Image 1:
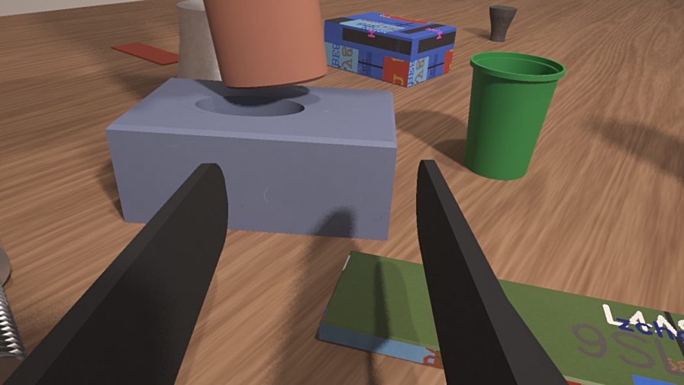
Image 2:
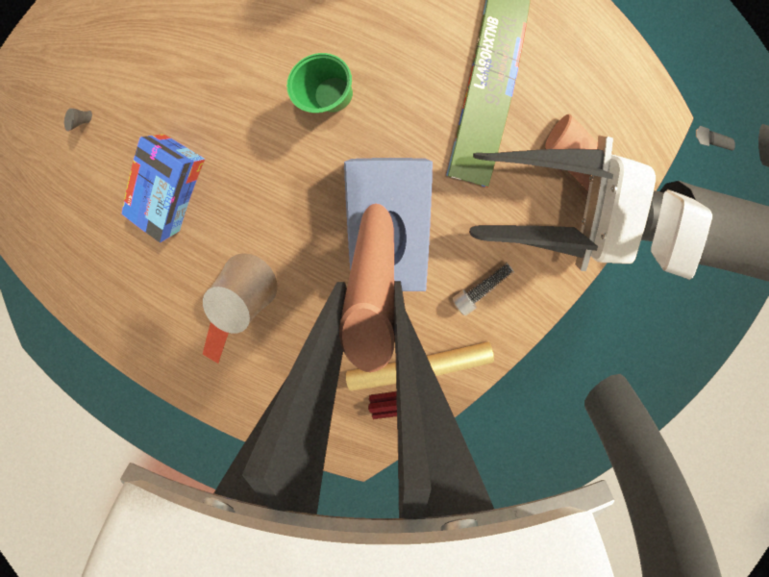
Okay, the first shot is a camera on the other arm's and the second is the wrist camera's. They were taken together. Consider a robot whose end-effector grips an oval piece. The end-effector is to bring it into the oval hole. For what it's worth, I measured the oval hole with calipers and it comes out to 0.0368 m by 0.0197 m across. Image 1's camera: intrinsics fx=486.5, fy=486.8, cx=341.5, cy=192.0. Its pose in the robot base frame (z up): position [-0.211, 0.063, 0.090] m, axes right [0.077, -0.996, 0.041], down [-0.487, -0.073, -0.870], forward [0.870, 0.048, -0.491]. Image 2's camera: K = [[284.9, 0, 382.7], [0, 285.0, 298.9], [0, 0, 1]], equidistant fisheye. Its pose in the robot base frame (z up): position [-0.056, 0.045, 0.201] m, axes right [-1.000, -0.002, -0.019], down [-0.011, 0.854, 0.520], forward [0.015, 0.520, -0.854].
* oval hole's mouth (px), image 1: (250, 105)
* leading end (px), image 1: (275, 80)
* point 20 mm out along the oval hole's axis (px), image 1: (246, 44)
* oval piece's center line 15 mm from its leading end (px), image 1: (267, 35)
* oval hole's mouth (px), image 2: (390, 239)
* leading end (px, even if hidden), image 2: (377, 231)
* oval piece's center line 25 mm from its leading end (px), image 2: (375, 253)
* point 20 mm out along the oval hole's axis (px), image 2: (390, 251)
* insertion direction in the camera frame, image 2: [0.02, -0.52, 0.85]
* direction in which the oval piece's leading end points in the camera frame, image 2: [0.02, -0.65, 0.76]
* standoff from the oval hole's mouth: 7 mm
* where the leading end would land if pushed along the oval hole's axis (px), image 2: (377, 228)
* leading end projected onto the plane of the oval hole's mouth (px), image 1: (276, 99)
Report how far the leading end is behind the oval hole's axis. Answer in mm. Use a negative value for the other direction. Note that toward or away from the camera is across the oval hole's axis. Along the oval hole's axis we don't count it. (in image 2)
-7
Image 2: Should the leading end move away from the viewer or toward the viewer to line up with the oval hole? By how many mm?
7 mm away
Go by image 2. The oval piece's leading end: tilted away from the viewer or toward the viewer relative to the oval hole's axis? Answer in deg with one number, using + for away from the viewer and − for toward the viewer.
-9
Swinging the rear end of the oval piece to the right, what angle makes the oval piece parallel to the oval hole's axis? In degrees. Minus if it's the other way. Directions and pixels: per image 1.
9
